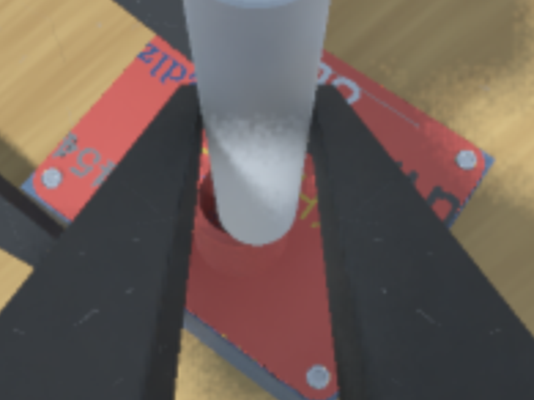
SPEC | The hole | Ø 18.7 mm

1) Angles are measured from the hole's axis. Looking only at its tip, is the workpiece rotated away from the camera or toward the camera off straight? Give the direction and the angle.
Away from the camera, 5°
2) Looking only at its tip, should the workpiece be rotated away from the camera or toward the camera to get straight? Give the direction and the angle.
Toward the camera, 5°
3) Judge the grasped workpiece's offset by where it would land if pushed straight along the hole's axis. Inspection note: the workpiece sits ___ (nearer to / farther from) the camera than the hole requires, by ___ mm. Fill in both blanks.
Nearer to, 5.0 mm
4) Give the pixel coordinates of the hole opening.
[239, 195]
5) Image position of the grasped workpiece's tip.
[257, 205]
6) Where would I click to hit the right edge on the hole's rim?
[279, 194]
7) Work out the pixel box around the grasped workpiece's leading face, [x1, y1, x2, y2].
[218, 168, 296, 244]
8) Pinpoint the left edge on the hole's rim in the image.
[198, 196]
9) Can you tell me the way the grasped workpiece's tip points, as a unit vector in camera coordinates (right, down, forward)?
[0.00, 0.36, 0.93]
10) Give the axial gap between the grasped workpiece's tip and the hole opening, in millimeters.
7.4
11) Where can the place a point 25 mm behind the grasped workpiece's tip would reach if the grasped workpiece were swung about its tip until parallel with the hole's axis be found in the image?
[257, 165]
